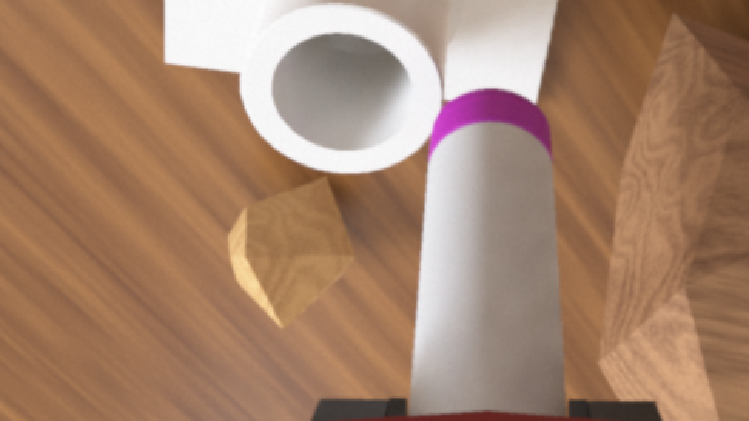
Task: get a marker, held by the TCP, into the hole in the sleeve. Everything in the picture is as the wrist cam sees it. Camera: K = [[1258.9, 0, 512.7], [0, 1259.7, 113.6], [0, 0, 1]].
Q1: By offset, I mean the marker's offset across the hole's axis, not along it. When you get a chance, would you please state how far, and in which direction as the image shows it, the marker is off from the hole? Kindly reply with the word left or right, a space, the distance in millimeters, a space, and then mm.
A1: right 20.2 mm
